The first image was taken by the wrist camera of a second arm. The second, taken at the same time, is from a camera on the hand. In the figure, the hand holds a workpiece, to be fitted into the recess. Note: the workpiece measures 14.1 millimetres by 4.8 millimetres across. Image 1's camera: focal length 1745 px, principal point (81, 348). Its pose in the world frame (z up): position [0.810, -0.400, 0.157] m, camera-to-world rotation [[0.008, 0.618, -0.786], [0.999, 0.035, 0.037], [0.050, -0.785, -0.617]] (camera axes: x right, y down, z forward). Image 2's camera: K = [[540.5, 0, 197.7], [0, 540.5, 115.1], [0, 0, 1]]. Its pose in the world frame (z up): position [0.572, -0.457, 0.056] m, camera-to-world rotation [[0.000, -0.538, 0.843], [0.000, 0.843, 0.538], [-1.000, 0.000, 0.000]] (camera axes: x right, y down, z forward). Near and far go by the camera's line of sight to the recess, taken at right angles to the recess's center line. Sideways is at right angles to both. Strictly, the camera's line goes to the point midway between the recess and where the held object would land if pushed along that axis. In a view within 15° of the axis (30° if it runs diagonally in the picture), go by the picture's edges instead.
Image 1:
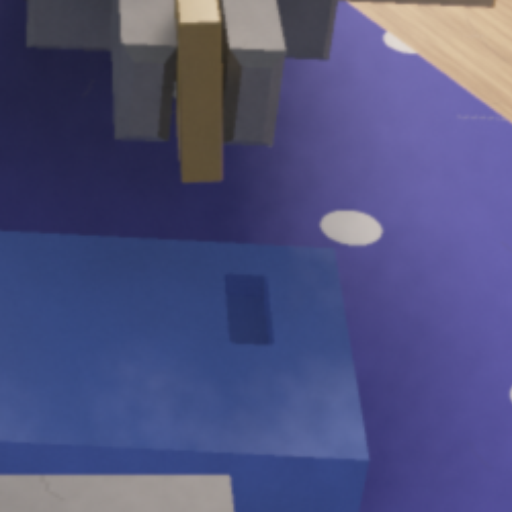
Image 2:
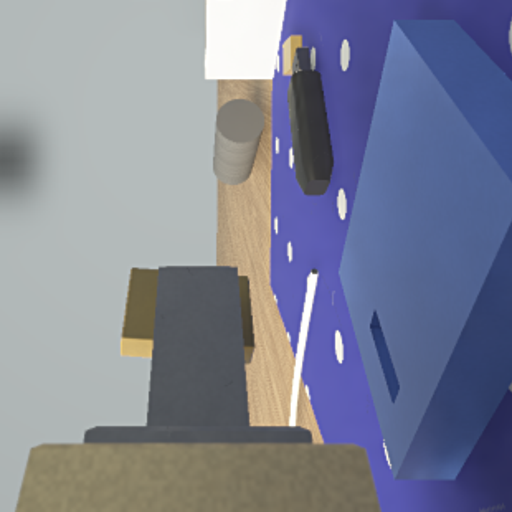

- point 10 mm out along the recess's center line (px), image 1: (257, 244)
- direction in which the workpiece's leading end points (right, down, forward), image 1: [0.05, 0.78, 0.62]
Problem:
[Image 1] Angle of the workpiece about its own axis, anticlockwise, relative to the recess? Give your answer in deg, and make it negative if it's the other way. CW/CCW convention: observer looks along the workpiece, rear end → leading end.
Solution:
1
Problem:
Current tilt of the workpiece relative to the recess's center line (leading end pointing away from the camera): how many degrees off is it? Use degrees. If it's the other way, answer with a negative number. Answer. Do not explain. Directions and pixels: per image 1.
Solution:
1
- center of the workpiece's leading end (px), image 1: (198, 151)
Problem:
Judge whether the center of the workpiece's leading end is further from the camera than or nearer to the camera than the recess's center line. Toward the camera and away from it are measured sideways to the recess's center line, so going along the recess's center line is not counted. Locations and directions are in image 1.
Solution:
nearer
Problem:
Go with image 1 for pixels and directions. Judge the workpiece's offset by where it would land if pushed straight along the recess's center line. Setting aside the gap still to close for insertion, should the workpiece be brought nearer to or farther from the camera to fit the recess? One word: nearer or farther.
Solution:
farther
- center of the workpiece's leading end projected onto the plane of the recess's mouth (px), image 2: (391, 318)
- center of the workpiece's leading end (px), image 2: (249, 318)
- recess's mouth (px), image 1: (248, 308)
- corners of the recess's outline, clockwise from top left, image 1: (224, 273), (266, 275), (274, 345), (229, 343)
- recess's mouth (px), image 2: (383, 354)
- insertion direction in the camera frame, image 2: [1.00, 0.00, 0.00]
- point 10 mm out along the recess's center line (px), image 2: (326, 354)
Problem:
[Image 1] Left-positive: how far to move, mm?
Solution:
-9 mm
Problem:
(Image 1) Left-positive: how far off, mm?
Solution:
9 mm
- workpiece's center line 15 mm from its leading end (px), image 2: (161, 311)
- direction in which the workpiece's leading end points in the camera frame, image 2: [0.99, 0.09, 0.05]
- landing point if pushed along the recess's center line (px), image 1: (181, 310)
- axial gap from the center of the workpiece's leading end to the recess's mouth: 24 mm
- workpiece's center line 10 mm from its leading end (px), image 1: (197, 78)
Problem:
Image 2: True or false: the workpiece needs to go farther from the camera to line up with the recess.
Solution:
True
